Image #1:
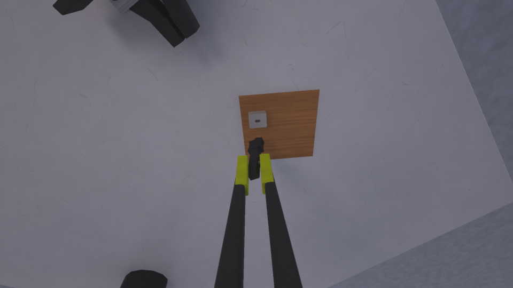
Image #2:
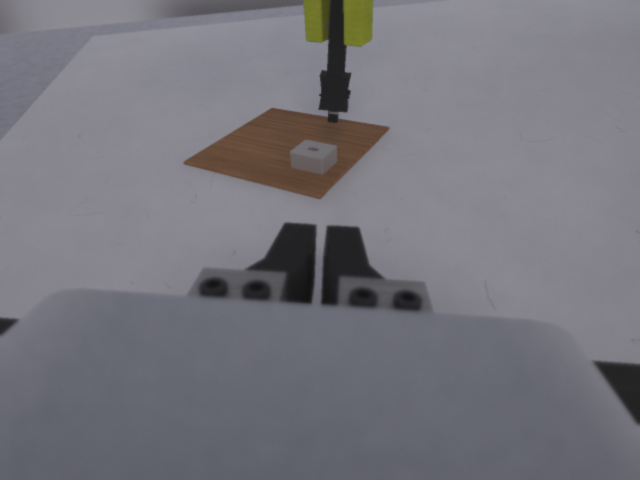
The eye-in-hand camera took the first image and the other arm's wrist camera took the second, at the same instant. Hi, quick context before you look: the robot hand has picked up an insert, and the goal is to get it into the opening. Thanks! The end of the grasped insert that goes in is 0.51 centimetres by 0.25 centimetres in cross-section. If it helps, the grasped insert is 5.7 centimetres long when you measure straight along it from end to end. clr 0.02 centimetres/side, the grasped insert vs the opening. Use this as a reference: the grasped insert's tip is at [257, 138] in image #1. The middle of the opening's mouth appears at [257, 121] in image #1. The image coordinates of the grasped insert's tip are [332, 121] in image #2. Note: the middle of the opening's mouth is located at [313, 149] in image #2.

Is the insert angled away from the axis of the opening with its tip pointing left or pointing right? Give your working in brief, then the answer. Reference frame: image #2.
Tip at [332, 121]
30 mm back along its center line: [336, 56]
If it were straight, that would be at [330, 55]
The difference has a component of 6.2 px right
At about 2.29 px/mm, that's 6.2 / 2.29 = 2.7 mm
Its back end leans asin(2.7 / 30) = 5° that way, so its tip points left
Final answer: Left
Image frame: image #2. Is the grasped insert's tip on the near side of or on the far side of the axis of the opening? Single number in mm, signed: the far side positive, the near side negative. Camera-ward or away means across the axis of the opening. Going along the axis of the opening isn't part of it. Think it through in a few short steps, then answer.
Image #2: tip at [332, 121], opening at [313, 149]
Image #1: tip at [257, 138], opening at [257, 121]
Let g be the gap along the axis, d the offset away from image #2's camera, and s the offset to the right in image #2
s ≈ 9.8 mm
In image #2 it looks 12.3 mm out along the axis: 0.9 g + 0.43 d - 0.01 s = 12.3
In image #1 it looks 17.5 mm out along the axis: 0.42 g + 0.81 d + 0.41 s = 17.5
Solving: g = 7.7 mm, d = 12.6 mm
Final answer: 12.6
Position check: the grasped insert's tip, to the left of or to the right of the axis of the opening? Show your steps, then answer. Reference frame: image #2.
Tip at [332, 121], opening at [313, 149]
Gap along the axis ≈ 7.7 mm
Pushed straight in, it lands at [333, 136]
Its miss has a component of 20.4 px right
Scale that way ≈ 2.08 px/mm
Offset = 20.4 / 2.08 = 9.8 mm
Final answer: Right
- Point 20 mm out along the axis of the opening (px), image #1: [259, 130]
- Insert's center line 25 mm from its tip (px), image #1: [255, 152]
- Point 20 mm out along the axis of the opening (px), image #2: [310, 107]
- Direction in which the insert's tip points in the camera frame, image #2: [-0.04, 0.76, 0.65]
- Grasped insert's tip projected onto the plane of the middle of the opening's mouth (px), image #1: [256, 135]
